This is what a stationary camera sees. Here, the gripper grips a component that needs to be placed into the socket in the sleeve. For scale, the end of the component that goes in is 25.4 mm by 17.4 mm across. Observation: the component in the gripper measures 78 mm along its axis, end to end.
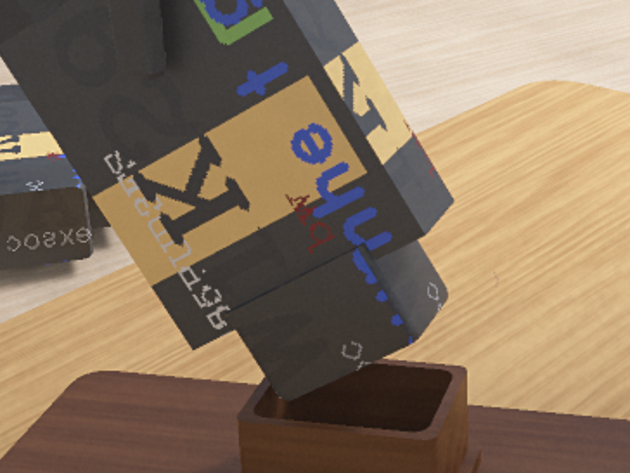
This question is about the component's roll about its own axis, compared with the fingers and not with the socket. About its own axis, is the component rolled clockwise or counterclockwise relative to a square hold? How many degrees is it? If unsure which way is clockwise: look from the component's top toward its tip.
Counterclockwise, 19°

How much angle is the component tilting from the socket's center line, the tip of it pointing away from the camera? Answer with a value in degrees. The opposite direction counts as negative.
-14

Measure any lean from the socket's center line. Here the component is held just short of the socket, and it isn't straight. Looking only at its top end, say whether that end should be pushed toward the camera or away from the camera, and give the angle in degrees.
Toward the camera, 14°
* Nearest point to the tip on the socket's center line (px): (352, 343)
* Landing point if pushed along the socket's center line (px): (370, 398)
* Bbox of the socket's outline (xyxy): [248, 355, 456, 433]
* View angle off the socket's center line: 60°
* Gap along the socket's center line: 8 mm

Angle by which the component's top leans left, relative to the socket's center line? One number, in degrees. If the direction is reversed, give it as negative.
28

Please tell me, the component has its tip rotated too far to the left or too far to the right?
Too far to the right.
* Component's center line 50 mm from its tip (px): (184, 56)

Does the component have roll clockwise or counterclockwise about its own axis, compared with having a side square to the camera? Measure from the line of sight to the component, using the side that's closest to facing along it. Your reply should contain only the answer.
Clockwise

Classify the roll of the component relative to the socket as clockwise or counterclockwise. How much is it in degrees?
Clockwise, 3°
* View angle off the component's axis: 78°

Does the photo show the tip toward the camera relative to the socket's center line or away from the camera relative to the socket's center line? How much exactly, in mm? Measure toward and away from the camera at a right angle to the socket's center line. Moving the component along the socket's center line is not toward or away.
Toward, 2 mm

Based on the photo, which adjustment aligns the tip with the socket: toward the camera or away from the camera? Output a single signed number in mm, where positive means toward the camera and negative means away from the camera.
-2
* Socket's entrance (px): (355, 392)
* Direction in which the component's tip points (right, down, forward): [0.50, 0.84, 0.20]
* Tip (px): (368, 349)
